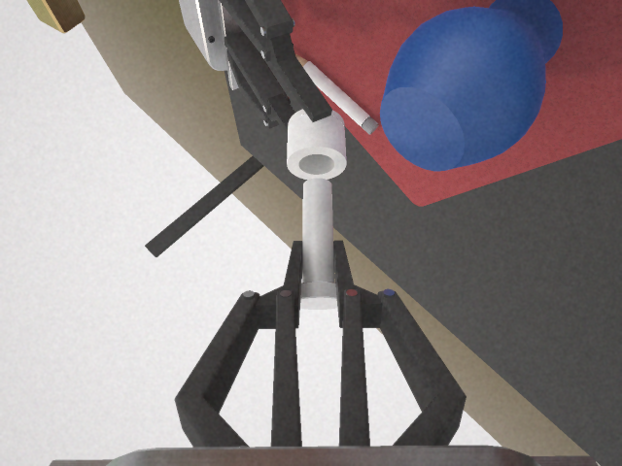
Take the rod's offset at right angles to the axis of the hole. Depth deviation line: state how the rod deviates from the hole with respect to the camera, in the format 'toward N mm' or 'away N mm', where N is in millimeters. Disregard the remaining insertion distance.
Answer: away 6 mm
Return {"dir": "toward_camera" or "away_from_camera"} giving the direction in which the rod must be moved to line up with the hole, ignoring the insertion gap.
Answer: {"dir": "toward_camera"}
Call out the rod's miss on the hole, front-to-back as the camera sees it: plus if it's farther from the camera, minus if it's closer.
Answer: +6 mm
